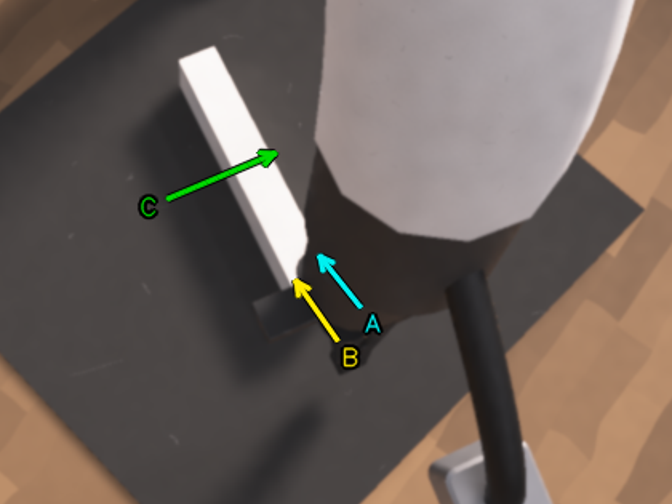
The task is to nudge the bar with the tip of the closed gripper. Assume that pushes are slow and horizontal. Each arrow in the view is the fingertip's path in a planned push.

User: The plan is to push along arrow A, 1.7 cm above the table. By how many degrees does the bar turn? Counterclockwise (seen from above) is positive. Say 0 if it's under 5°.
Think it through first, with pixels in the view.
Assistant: The push goes from [360, 306] to [319, 256].
In the view, it goes mostly up.
The center of mass is at [254, 180].
The push's line passes through the center of mass.
Pushing up, through the center of mass, slides it with almost no turn.
Answer: 0
